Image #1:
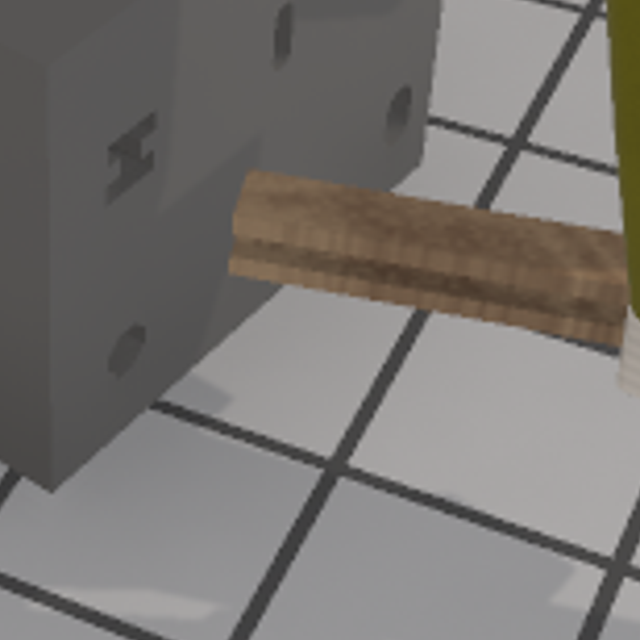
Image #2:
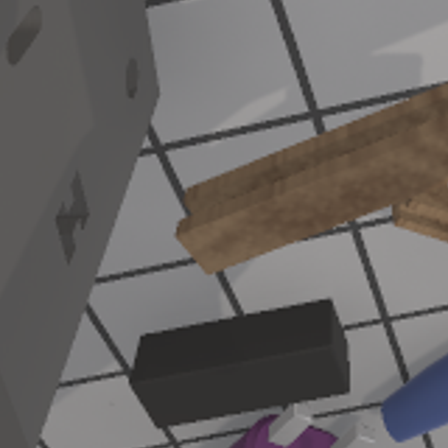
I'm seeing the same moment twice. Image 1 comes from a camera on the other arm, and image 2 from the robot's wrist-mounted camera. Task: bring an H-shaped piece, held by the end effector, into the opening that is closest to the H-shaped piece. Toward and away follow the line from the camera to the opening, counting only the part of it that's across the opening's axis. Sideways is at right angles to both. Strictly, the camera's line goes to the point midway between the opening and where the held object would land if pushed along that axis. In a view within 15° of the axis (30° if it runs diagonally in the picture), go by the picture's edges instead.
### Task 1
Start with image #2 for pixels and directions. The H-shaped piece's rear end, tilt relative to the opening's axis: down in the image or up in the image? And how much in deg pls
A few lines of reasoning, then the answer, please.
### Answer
Leading end at (196, 230)
30 mm back along its center line: (377, 159)
If it were straight, that would be at (394, 222)
The difference has a component of 61.7 px up in the image
At about 7.16 px/mm, that's 61.7 / 7.16 = 8.6 mm
Its rear end leans asin(8.6 / 30) = 17° that way, so its leading end points down in the image
Answer: 17 degrees up

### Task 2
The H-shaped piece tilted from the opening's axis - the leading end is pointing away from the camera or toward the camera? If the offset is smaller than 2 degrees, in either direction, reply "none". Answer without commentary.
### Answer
Away
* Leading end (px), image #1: (238, 220)
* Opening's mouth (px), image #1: (131, 158)
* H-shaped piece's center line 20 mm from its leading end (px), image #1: (406, 251)
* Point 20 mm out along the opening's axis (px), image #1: (261, 224)
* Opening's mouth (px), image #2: (73, 216)
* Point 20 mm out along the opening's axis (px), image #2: (207, 211)
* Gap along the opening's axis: 18.3 mm
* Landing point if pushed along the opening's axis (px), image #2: (73, 235)
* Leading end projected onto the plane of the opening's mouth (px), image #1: (118, 159)
